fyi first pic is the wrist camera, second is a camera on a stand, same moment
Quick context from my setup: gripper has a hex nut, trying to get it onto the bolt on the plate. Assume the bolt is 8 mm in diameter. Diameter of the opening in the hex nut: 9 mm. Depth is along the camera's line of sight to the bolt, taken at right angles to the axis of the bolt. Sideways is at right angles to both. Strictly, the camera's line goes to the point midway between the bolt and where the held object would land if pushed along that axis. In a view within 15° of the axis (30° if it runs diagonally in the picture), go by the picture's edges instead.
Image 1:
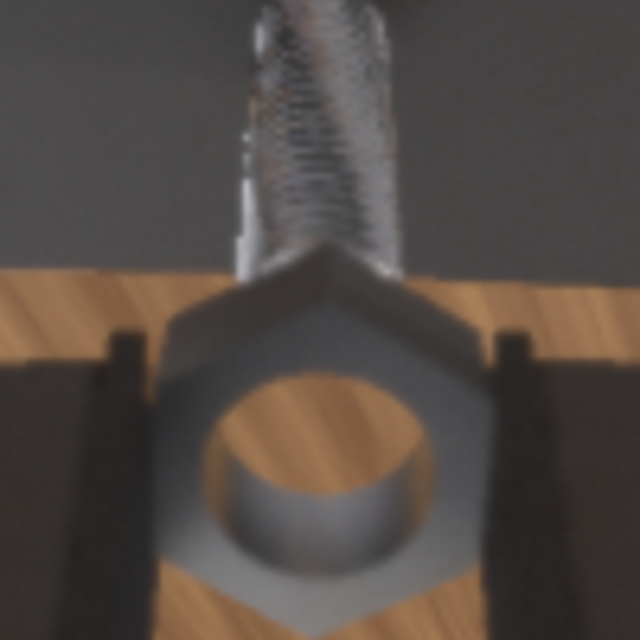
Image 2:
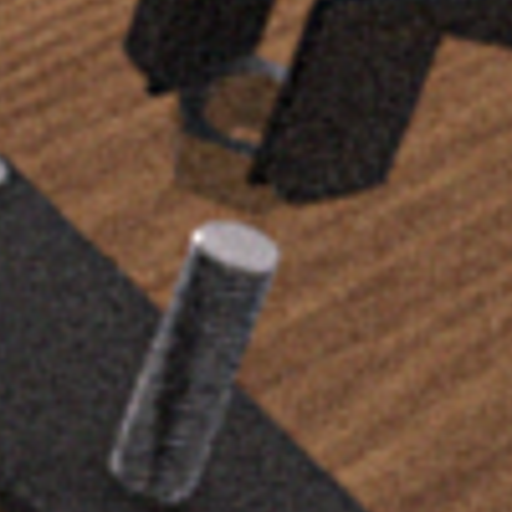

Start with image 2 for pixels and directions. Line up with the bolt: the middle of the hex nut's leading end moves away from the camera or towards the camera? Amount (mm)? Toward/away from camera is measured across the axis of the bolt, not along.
1.9 mm away
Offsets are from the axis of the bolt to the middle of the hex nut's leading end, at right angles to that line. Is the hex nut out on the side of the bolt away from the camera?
No
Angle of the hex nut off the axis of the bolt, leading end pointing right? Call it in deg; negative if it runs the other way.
10
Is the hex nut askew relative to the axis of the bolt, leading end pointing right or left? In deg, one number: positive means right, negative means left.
10
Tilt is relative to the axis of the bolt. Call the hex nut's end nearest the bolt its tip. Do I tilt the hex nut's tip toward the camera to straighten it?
Yes.
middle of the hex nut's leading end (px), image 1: (321, 401)
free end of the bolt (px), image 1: (320, 311)
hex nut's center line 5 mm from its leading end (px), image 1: (320, 458)
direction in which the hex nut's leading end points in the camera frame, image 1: [0.01, -0.47, 0.88]
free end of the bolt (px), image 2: (238, 245)
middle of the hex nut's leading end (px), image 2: (247, 164)
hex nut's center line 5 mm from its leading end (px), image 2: (252, 122)
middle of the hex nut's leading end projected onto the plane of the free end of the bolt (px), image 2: (215, 248)
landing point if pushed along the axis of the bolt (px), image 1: (321, 267)
